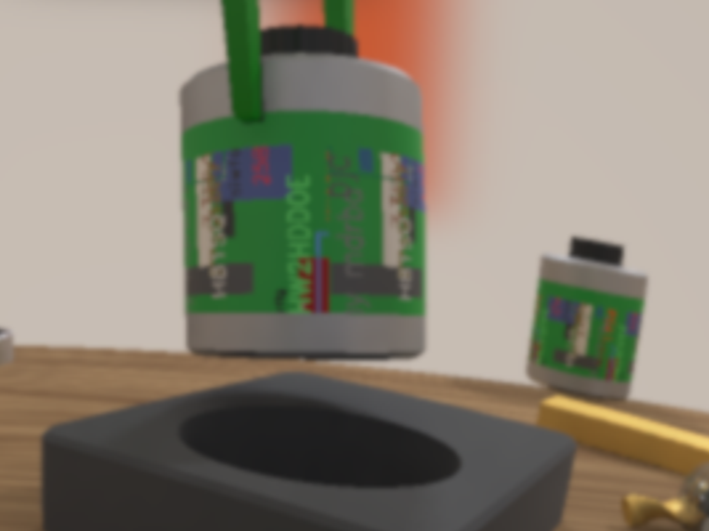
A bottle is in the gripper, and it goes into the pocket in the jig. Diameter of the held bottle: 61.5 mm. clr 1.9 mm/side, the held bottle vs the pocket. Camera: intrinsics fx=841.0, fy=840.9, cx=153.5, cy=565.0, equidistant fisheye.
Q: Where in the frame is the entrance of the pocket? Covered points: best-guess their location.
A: (320,440)
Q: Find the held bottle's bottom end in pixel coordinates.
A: (305,353)
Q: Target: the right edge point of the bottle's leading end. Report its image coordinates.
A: (416,356)
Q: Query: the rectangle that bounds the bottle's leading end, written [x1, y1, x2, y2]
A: [194, 348, 417, 360]
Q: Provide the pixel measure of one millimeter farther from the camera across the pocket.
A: 1.1
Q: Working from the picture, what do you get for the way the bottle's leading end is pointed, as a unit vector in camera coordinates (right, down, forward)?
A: [0.02, 0.95, 0.30]
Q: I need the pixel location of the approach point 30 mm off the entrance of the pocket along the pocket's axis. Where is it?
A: (333,309)
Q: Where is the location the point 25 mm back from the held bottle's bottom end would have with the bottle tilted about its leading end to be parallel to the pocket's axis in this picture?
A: (313,257)
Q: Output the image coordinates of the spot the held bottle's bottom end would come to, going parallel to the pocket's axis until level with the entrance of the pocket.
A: (300,408)
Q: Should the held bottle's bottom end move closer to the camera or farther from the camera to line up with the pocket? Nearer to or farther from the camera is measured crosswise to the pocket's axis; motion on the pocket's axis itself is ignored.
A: Closer
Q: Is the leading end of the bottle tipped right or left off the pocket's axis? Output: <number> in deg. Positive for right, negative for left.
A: 5
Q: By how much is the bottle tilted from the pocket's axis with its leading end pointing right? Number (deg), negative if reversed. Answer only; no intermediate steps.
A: 5
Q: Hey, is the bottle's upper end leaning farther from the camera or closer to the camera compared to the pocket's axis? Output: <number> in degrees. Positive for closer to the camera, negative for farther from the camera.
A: -6
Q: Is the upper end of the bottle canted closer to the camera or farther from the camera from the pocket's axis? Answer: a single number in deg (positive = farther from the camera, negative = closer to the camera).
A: 6
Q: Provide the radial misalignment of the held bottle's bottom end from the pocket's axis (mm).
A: 30.6
